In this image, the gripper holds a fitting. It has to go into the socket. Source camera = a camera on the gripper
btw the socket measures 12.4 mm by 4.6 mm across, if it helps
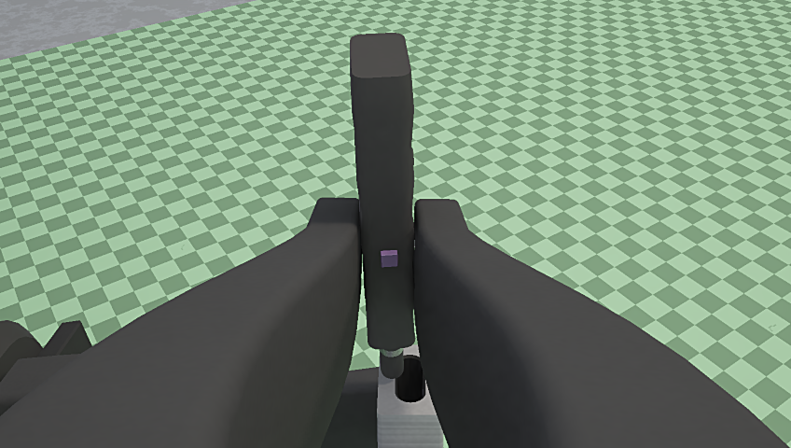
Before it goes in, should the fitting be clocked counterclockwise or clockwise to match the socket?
clockwise

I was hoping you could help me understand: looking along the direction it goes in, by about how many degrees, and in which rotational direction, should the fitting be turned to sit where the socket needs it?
4° clockwise

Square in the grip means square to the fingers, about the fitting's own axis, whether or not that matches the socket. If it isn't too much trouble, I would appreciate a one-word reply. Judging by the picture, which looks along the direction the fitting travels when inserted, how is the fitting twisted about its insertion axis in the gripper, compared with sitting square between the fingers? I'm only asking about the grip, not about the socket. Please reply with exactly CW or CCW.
CCW

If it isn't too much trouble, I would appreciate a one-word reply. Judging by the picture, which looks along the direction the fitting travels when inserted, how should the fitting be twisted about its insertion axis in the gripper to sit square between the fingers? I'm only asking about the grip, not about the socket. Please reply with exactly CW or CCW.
CW

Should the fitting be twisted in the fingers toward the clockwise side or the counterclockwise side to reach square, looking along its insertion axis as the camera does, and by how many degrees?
the clockwise side, 4 degrees

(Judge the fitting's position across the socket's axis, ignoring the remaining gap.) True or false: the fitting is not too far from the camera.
False

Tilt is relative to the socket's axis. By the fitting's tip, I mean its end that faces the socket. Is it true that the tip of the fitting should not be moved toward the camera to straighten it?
No

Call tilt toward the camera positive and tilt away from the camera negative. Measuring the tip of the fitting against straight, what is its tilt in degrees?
-12°

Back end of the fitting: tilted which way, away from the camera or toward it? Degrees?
Toward the camera, 12°

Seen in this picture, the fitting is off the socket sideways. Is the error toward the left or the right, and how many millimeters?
Toward the left, 3.5 mm

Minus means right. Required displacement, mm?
-3.5 mm

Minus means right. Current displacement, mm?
3.5 mm
